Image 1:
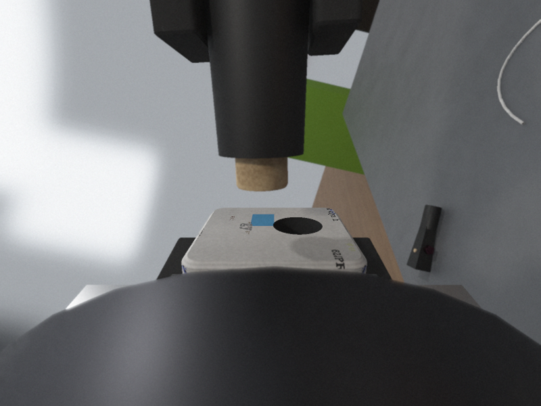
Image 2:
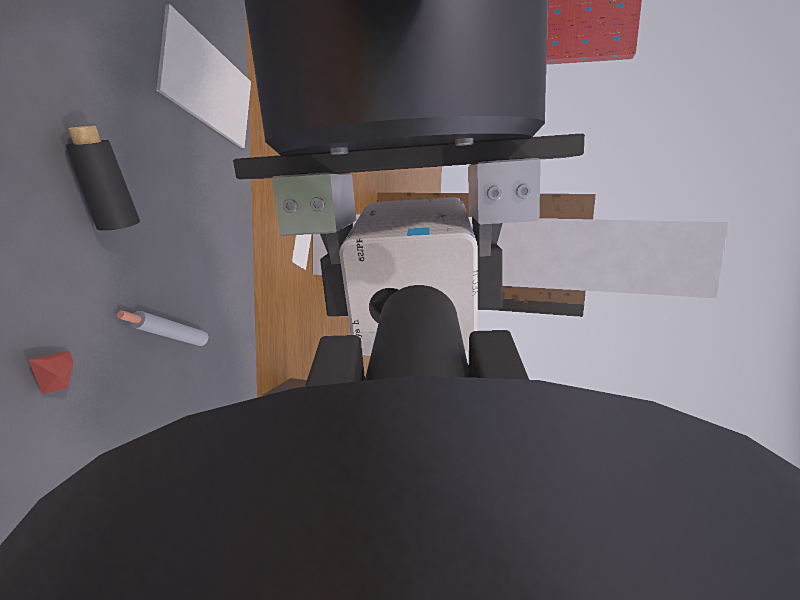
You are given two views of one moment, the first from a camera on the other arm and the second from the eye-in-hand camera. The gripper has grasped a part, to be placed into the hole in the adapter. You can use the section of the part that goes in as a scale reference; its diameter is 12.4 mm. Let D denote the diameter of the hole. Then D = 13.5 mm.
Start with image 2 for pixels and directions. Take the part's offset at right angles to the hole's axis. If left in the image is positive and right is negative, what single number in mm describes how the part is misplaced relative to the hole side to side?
-8 mm

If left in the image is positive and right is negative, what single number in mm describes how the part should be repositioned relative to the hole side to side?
+8 mm

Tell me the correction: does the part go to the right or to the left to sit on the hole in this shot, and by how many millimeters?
To the left, 8 millimeters

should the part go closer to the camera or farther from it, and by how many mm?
farther from the camera, 7 mm
